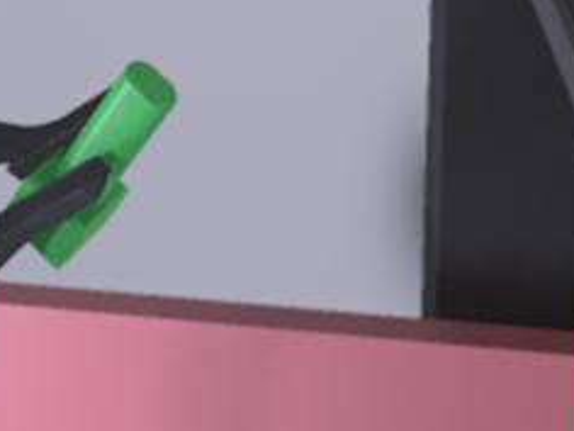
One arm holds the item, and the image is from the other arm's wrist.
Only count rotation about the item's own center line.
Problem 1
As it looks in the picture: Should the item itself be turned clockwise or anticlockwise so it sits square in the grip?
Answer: Anticlockwise
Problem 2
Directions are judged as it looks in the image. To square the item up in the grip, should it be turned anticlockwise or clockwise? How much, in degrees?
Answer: 24° anticlockwise
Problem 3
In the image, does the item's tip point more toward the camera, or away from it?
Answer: Toward
